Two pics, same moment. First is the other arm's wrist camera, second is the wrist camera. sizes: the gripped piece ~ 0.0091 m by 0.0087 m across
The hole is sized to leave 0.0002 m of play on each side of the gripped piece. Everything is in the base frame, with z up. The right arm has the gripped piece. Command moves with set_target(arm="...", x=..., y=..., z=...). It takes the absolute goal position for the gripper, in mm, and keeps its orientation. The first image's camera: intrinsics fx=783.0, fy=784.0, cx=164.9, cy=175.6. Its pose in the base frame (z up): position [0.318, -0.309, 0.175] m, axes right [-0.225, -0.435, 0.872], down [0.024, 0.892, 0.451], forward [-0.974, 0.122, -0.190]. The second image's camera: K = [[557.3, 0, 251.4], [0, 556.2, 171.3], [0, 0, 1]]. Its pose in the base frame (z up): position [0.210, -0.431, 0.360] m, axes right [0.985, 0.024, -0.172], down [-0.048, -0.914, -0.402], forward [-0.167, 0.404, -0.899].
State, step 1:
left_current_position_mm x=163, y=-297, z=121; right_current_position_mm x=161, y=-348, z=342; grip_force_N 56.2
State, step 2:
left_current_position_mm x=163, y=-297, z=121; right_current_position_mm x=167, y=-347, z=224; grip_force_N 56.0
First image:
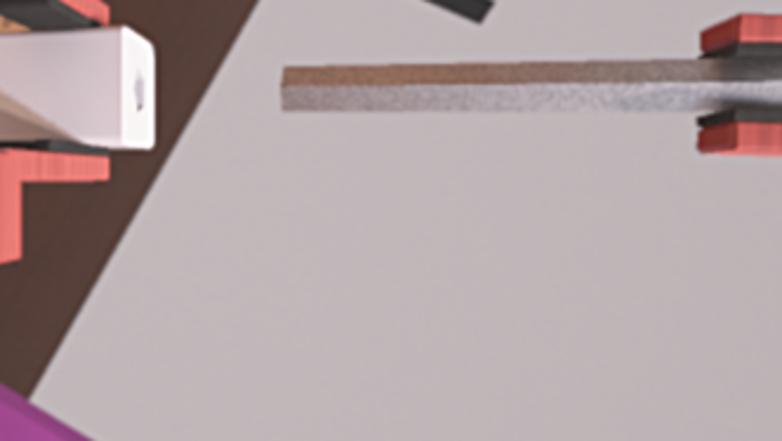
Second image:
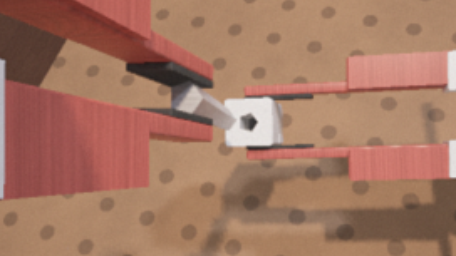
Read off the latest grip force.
56.0 N
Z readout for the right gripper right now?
224
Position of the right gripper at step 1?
x=161, y=-348, z=342
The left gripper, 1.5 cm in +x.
set_target(arm="left", x=178, y=-297, z=121)
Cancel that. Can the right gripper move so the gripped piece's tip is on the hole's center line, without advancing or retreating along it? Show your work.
Now at x=167, y=-347, z=224
Move by x=5, y=0, z=0
x: 167 + 5 = 172
y: -347 + 0 = -347
z: 224 + 0 = 224
Final answer: set_target(arm="right", x=172, y=-347, z=224)
